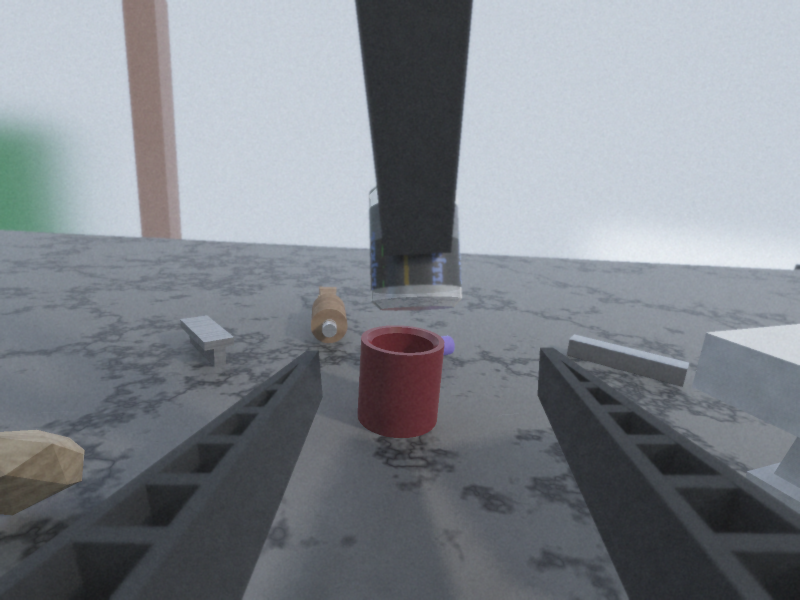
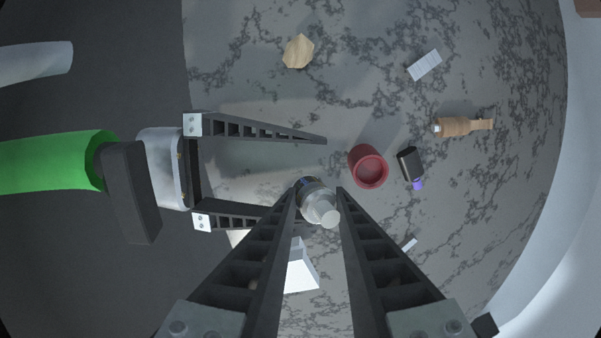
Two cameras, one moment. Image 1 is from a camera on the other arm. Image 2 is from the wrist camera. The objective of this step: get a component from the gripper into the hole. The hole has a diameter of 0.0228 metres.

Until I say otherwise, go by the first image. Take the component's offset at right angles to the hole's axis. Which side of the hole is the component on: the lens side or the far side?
the lens side
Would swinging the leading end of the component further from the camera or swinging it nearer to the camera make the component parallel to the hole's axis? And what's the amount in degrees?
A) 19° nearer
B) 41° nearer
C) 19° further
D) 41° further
C
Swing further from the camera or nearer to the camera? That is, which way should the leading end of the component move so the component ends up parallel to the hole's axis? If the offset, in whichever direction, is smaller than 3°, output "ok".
Further
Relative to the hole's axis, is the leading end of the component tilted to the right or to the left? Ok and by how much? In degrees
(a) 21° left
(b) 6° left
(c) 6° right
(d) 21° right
c
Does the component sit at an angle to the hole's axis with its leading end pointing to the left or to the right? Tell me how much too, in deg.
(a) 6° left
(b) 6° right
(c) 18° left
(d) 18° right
b
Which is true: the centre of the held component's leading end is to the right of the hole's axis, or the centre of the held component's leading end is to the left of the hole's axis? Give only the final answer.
Right
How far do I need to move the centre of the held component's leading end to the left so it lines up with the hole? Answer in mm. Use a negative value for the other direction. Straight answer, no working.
3.3
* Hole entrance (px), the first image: (403, 339)
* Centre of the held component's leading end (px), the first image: (416, 308)
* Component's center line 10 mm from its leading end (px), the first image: (415, 267)
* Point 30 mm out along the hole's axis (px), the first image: (408, 258)
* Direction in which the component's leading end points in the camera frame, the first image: [0.03, 1.00, -0.07]
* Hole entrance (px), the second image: (371, 172)
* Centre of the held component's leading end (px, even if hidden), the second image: (305, 188)
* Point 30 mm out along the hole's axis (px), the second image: (381, 190)
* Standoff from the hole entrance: 27.2 mm
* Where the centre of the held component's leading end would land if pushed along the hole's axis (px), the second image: (306, 172)
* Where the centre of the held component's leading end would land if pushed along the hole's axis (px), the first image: (408, 410)
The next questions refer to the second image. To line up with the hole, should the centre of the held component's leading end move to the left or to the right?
Right
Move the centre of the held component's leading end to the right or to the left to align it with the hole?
Right
